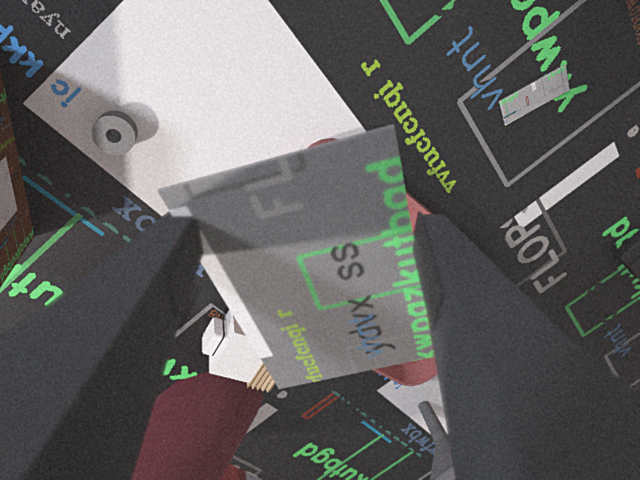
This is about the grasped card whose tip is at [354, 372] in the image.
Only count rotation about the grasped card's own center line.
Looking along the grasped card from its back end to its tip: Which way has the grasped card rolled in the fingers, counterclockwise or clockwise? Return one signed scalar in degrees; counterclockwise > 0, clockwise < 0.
6

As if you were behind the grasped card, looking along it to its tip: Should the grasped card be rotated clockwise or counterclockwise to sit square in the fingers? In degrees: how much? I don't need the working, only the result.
6° clockwise
